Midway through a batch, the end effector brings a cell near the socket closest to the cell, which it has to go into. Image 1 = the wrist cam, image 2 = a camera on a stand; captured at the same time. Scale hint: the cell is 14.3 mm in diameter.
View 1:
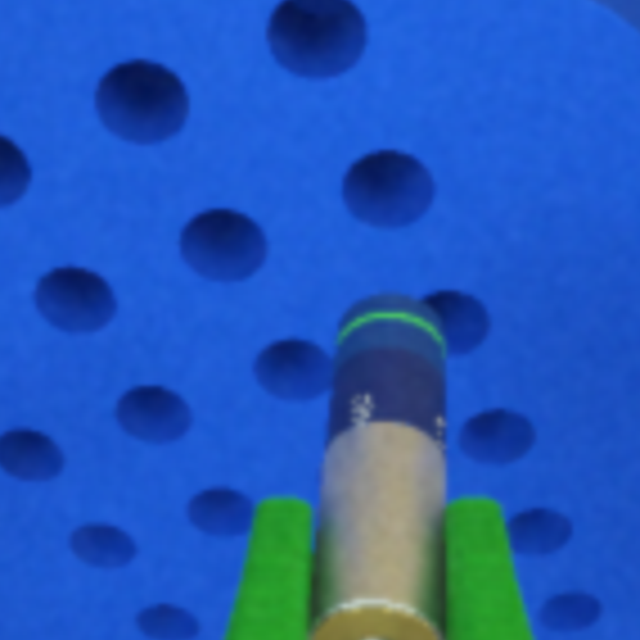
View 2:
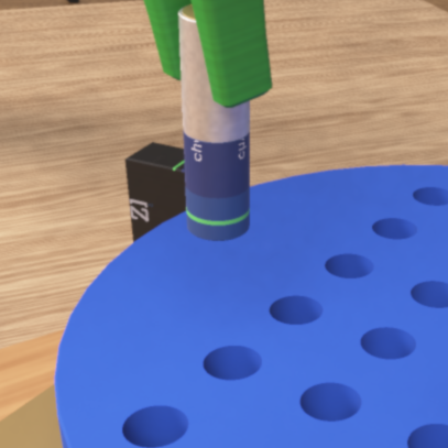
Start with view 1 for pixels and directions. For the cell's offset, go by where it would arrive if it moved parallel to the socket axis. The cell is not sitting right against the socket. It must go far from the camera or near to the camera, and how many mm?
Far from the camera, by 2.3 mm.
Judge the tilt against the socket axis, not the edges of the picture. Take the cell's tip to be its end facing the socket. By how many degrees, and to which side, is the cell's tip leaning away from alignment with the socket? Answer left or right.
2 degrees, right
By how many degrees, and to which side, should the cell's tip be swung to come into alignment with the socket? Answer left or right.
2 degrees, left
